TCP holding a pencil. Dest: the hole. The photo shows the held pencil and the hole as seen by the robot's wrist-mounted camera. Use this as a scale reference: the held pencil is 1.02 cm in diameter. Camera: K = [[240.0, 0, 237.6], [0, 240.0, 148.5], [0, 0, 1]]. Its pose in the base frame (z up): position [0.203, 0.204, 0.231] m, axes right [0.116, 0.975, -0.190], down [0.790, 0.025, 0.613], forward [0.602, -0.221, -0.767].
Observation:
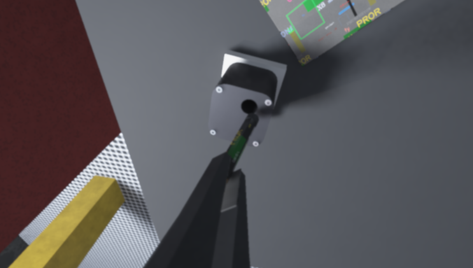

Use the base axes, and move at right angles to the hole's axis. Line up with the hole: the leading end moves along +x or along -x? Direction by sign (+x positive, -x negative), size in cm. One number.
-0.67
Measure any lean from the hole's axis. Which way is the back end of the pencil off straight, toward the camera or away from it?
Toward the camera, by 2°.
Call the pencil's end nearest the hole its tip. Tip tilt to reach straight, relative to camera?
2° toward the camera.
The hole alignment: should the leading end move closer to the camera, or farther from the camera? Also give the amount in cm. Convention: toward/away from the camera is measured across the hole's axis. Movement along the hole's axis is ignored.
0.52 cm closer
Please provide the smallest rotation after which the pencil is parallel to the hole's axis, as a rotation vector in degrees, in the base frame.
[-6, 4, 0]
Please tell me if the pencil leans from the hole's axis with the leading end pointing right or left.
Right
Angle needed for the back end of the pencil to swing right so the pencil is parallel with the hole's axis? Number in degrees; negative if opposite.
7
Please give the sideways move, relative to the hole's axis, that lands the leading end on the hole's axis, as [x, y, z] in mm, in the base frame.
[-6.7, -3.3, 0.0]
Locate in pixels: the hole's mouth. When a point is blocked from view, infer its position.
[249, 106]
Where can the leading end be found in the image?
[252, 118]
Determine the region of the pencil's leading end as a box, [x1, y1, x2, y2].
[247, 113, 257, 123]
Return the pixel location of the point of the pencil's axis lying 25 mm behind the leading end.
[244, 134]
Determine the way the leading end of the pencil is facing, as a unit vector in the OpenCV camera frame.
[0.29, -0.55, 0.78]
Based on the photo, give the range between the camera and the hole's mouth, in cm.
19.3 cm
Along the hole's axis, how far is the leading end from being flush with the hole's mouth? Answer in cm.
0.64 cm
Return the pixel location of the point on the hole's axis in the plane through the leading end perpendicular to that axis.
[247, 110]
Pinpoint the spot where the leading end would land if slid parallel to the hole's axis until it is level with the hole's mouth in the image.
[254, 114]
